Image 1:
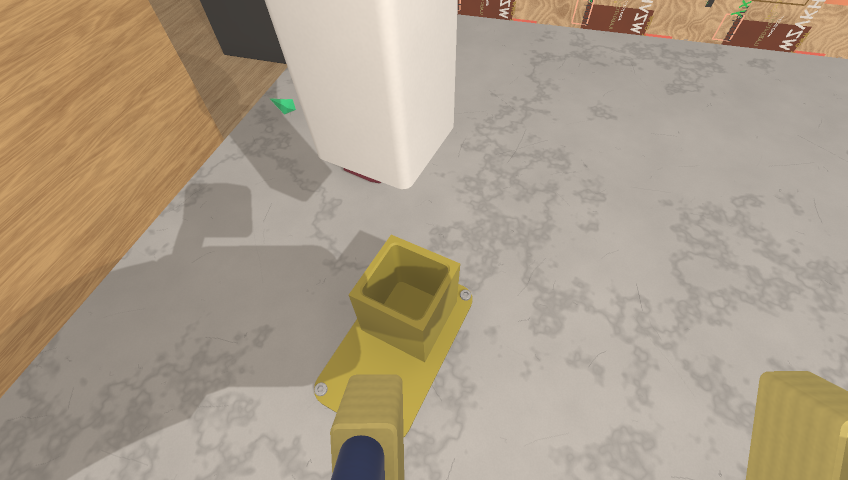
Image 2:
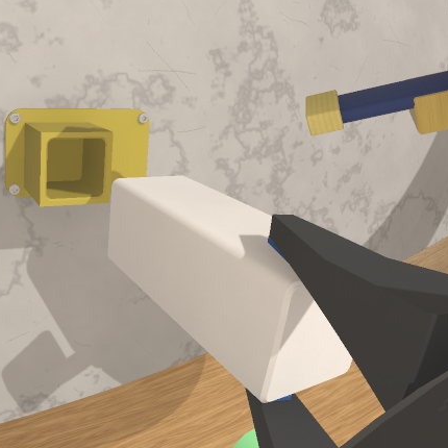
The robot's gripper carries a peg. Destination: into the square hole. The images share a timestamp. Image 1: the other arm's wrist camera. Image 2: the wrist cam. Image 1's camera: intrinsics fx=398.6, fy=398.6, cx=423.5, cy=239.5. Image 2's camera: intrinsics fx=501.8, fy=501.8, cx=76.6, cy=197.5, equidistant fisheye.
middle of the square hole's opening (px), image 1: (405, 278)
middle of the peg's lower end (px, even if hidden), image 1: (387, 141)
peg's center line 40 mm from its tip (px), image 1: (368, 11)
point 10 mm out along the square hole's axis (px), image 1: (404, 268)
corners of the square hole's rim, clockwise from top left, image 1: (393, 242), (450, 266), (419, 320), (359, 291)
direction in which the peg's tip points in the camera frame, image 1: [0.04, 0.56, 0.83]
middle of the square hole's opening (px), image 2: (76, 169)
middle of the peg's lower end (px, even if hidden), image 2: (147, 216)
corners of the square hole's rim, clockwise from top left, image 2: (48, 139), (106, 138), (103, 196), (46, 199)
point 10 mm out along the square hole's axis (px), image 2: (82, 173)
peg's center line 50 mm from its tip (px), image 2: (219, 264)
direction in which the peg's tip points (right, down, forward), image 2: [-0.33, -0.27, 0.91]
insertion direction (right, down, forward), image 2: [-0.30, -0.27, 0.91]
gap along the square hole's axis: 87.6 mm
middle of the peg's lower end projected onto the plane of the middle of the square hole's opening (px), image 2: (78, 168)
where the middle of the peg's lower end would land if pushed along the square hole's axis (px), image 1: (404, 280)

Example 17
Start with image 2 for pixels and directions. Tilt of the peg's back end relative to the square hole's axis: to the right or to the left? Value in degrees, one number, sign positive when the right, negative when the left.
2

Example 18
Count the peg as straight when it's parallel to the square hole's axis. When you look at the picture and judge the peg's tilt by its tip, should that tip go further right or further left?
The tip should go further right.

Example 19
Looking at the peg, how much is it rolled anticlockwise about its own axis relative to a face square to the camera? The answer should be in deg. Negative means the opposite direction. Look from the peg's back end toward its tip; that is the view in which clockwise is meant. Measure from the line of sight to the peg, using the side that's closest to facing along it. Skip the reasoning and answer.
33
